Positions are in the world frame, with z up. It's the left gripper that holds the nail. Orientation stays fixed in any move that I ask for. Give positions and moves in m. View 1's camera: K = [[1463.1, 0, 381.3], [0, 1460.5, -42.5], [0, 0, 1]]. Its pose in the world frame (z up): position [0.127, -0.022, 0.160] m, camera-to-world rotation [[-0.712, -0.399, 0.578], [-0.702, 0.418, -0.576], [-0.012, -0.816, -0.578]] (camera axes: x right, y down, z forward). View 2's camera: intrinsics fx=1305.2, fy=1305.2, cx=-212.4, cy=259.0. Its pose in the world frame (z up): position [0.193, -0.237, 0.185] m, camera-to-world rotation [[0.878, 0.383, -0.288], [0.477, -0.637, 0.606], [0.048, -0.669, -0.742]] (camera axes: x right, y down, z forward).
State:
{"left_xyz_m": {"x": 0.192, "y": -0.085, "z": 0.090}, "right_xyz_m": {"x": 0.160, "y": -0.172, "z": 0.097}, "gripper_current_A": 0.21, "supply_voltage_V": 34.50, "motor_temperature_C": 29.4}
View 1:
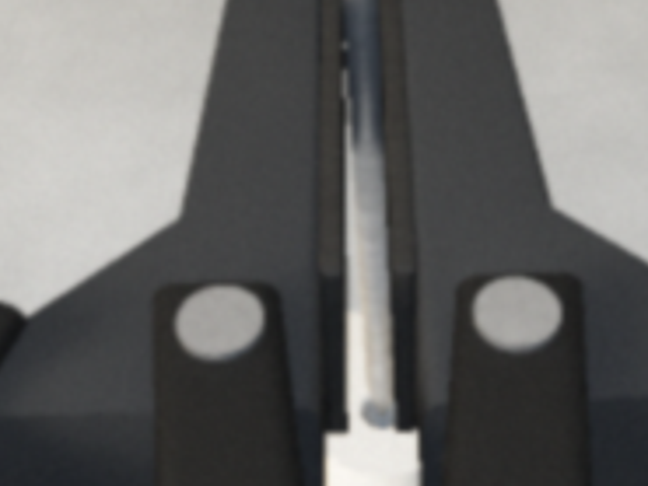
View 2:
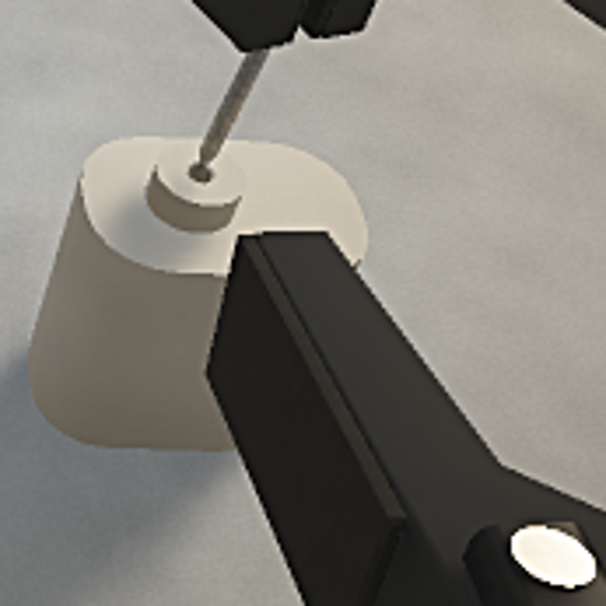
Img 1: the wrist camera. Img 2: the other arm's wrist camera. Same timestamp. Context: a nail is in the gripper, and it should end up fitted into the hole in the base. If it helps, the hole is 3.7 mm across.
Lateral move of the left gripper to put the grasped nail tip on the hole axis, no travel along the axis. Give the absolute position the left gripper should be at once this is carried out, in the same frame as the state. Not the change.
{"x": 0.192, "y": -0.085, "z": 0.090}
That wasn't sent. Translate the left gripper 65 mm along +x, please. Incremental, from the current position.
{"x": 0.065, "y": 0.000, "z": 0.000}
